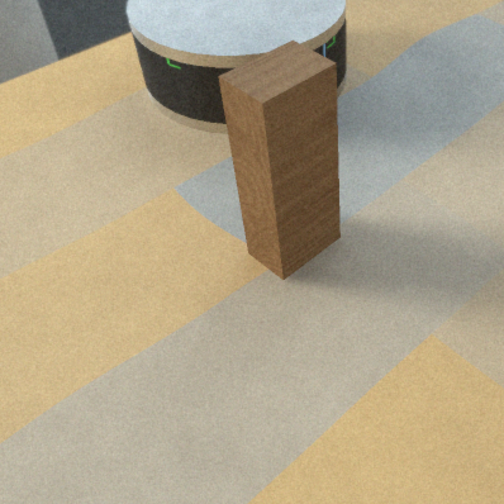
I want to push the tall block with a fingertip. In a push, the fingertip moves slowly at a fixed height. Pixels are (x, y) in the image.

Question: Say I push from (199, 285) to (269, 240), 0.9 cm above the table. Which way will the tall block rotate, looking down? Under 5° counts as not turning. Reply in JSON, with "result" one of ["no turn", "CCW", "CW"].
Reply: {"result": "no turn"}
